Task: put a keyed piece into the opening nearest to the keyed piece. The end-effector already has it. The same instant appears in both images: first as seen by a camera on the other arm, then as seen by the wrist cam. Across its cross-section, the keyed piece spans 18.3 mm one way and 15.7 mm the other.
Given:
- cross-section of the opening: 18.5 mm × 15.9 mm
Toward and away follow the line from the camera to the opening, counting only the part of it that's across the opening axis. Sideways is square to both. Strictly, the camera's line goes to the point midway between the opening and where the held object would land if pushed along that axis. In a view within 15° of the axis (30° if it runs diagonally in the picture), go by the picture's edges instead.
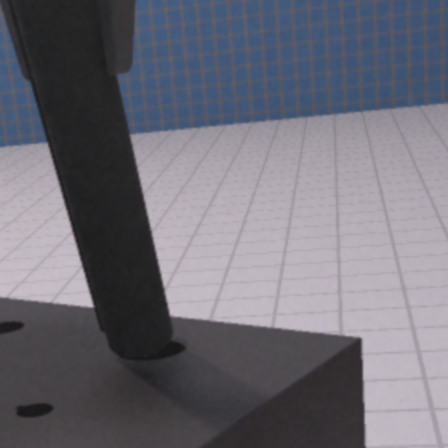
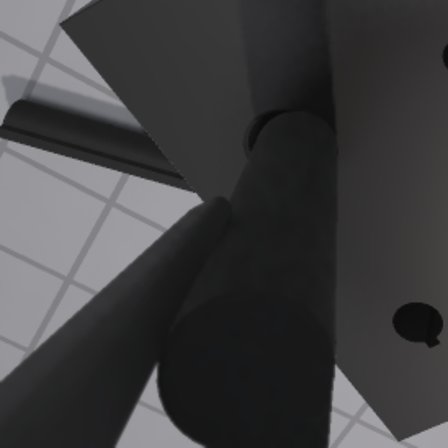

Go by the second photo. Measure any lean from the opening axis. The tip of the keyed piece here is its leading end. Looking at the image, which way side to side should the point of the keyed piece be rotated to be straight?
Right
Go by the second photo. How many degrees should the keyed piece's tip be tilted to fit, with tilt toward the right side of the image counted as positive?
3°
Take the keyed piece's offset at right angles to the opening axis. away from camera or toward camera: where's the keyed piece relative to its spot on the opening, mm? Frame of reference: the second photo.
toward camera, 3.0 mm
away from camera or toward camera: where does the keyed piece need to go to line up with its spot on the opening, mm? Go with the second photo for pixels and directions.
away from camera, 3.0 mm
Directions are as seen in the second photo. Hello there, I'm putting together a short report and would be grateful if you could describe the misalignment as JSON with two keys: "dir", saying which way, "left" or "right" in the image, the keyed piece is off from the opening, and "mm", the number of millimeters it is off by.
{"dir": "right", "mm": 1.9}
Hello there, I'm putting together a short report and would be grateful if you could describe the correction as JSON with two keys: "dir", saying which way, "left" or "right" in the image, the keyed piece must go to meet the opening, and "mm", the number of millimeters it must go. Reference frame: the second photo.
{"dir": "left", "mm": 1.9}
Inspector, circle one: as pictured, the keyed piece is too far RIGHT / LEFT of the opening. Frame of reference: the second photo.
Right
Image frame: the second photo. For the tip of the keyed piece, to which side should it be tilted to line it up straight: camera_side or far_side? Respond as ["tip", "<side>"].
["tip", "camera_side"]
